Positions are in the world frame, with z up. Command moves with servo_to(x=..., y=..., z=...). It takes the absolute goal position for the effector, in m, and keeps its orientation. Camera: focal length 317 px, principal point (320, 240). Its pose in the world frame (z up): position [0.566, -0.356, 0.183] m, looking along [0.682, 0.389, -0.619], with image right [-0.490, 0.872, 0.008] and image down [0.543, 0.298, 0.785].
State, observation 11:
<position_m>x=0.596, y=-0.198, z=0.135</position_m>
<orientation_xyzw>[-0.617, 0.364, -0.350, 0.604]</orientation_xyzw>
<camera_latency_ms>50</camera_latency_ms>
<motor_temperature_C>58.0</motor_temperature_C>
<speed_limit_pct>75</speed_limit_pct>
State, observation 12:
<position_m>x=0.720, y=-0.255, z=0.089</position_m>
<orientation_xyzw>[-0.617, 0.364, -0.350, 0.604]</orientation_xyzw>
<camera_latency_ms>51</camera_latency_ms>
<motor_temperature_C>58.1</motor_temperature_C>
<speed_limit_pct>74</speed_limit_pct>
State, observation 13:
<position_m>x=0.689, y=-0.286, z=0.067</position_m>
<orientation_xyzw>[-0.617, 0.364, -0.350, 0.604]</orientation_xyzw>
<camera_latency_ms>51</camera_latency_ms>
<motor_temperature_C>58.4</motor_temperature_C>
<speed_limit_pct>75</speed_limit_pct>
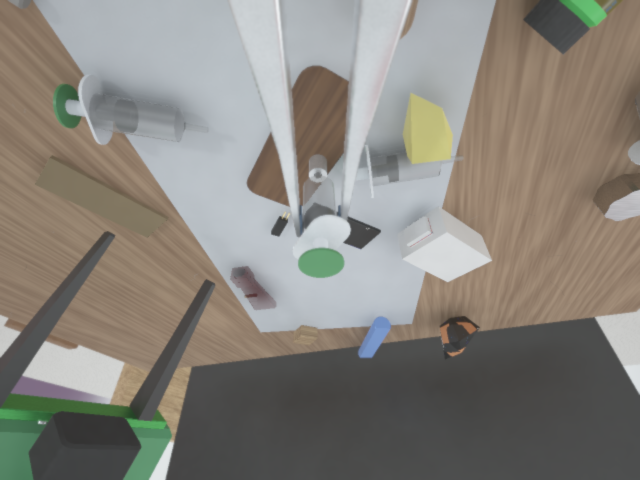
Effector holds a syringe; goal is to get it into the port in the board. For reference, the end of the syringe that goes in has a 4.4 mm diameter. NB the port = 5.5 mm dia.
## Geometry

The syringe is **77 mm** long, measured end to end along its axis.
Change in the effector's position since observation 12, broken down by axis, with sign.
x=-0.031, y=-0.031, z=-0.022

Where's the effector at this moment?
x=0.689, y=-0.286, z=0.067

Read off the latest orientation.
[-0.617, 0.364, -0.350, 0.604]
